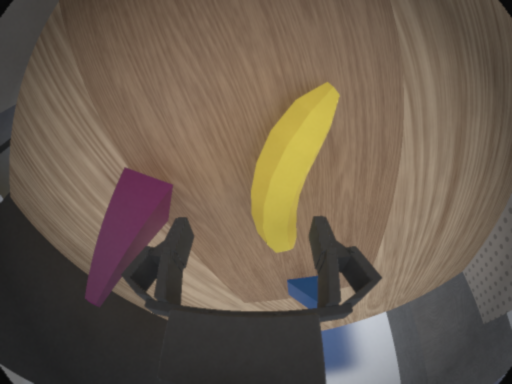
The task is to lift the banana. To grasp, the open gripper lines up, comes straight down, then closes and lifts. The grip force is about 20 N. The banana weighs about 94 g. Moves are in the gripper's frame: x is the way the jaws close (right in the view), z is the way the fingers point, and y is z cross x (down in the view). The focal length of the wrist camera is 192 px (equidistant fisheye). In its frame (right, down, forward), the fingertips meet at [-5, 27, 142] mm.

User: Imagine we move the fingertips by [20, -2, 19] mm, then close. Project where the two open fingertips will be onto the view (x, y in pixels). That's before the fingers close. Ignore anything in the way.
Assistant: [219, 208] and [329, 206]

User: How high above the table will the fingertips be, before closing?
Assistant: 10 mm

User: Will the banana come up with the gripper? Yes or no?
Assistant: Yes
